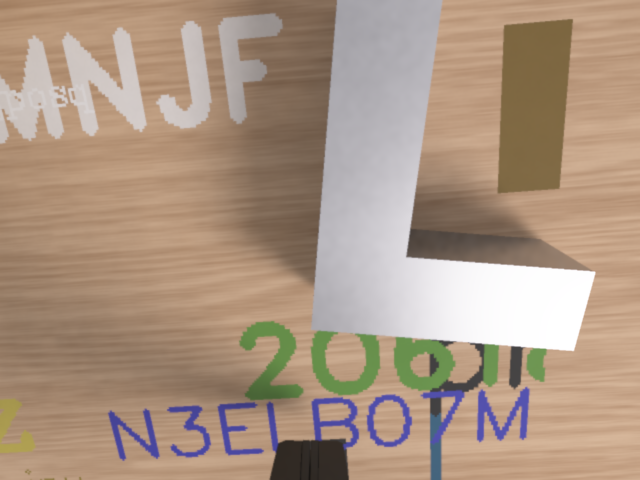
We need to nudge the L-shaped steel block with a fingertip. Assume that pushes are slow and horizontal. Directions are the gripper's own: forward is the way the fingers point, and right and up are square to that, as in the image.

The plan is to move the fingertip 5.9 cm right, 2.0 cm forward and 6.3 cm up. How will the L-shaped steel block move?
It slides, and turns counterclockwise by about 35° (seen from above).

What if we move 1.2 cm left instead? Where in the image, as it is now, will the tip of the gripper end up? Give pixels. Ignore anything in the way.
(271, 445)

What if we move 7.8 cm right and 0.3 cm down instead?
(576, 452)
